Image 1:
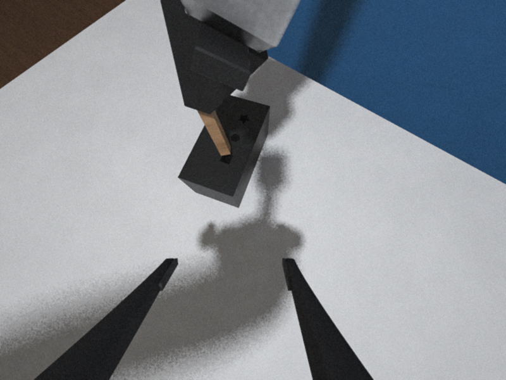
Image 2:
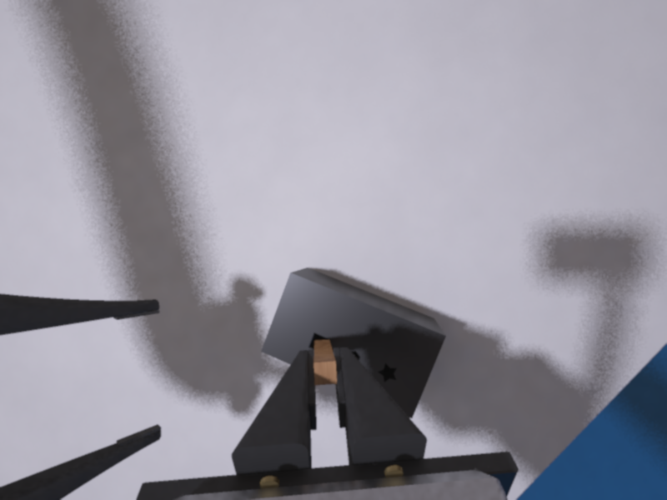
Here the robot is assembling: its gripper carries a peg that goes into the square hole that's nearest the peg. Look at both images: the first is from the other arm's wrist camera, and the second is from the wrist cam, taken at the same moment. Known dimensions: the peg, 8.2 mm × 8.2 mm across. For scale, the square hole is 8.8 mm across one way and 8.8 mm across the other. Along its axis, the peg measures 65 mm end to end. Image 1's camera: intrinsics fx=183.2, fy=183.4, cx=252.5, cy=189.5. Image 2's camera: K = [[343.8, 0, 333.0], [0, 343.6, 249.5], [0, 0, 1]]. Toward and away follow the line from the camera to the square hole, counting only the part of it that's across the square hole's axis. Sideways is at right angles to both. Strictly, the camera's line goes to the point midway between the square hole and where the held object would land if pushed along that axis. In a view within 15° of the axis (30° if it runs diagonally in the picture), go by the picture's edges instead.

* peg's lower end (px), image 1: x=225, y=151
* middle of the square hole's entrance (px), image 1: x=226, y=157
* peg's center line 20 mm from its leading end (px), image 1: x=217, y=133
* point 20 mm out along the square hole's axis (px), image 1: x=221, y=145
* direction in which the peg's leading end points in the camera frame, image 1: [0.18, 0.46, 0.87]
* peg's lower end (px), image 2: x=322, y=347
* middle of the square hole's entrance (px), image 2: x=318, y=343
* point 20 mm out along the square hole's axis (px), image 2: x=311, y=354
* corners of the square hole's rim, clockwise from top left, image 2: x=314, y=333, x=328, y=339, x=323, y=353, x=309, y=347
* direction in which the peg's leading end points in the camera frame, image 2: [-0.05, 0.13, 0.99]
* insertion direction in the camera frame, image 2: [0.14, -0.02, 0.99]
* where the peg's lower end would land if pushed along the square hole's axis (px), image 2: x=324, y=344
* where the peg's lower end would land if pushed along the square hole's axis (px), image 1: x=227, y=154
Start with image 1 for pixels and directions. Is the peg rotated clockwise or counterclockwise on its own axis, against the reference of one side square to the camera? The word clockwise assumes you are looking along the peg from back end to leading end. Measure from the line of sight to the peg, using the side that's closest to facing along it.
clockwise
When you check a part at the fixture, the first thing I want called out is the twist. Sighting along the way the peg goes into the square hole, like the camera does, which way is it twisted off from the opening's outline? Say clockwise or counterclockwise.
counterclockwise
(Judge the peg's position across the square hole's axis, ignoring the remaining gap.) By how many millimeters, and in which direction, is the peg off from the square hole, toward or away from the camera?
2.9 mm away from the camera
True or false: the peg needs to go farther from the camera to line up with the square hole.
False
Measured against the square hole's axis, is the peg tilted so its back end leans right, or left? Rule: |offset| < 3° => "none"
left
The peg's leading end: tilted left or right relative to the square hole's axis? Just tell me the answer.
right
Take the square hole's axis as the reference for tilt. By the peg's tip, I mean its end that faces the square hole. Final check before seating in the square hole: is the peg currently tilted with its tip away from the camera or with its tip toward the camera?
It is tilted with its tip 13.3° toward the camera.
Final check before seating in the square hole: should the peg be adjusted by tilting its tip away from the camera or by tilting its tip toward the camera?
It should be adjusted by tilting its tip 13.3° away from the camera.
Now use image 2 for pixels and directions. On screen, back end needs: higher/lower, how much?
Lower, 8.6°
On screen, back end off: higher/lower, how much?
Higher, 8.6°
